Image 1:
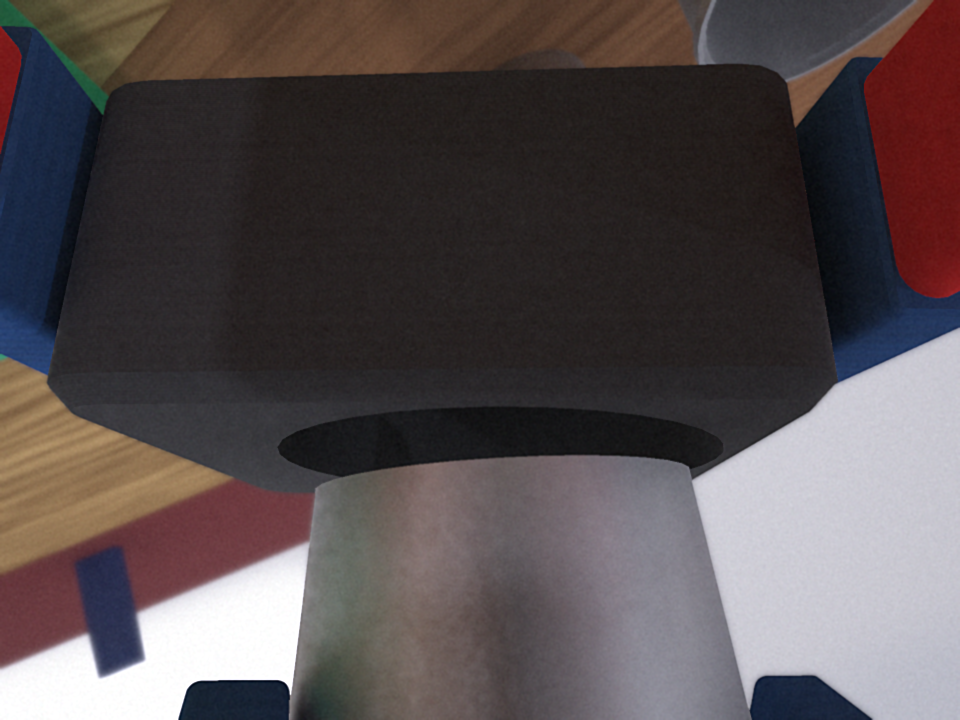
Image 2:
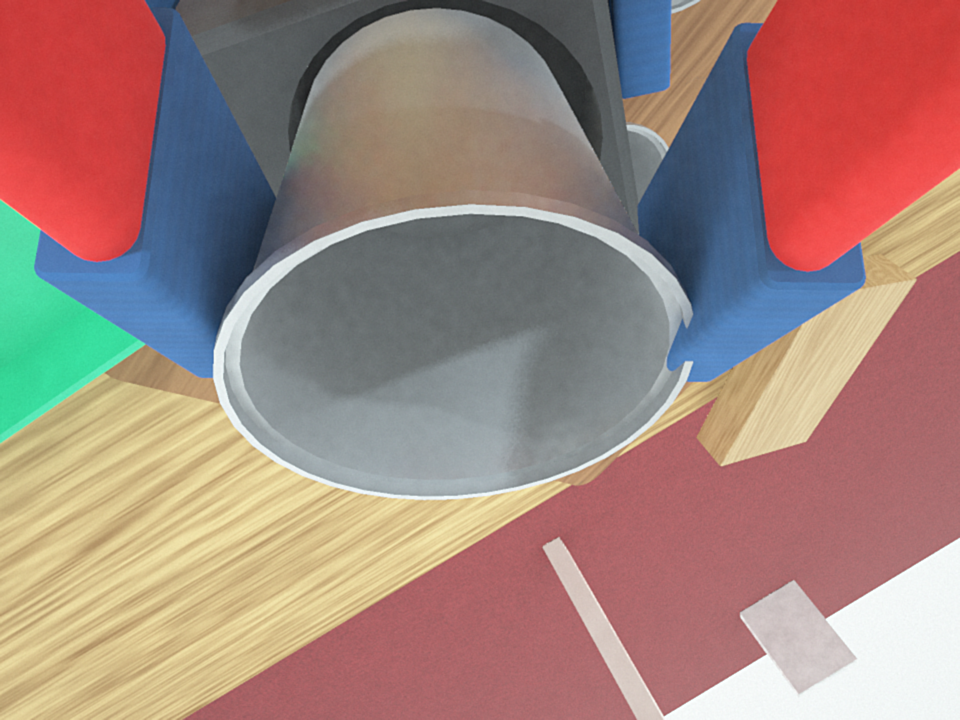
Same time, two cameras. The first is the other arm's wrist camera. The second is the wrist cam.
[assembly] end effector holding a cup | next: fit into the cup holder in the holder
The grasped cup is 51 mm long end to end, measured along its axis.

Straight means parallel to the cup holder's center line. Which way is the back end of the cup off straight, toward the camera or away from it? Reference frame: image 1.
Away from the camera, by 2°.

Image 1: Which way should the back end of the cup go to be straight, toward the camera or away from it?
Toward the camera, by 2°.

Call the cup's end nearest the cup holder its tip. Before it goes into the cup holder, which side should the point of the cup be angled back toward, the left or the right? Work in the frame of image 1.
It should be angled back toward the right.

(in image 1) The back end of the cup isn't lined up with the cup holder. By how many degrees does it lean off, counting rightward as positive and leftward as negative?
+3°

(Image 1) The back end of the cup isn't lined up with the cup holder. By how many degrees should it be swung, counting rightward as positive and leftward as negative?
-3°

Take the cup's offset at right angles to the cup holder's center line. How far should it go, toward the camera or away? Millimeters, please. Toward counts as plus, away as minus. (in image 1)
-6.4 mm
